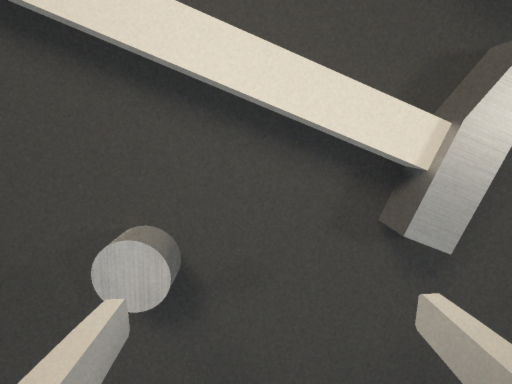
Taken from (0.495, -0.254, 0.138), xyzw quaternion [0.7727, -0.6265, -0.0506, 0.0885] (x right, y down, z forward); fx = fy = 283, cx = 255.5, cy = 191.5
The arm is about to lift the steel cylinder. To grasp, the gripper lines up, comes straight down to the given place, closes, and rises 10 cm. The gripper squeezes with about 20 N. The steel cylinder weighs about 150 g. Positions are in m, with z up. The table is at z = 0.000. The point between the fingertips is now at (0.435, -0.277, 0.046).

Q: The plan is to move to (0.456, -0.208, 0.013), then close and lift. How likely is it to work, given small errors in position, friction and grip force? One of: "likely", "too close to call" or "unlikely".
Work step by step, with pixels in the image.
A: Open fingertips: (5, 199) and (245, 198)
Their height above the table: 0.013 m
Way in: clear.
Between the pads: nothing. They close 0.009 m to the side of it.
Answer: unlikely
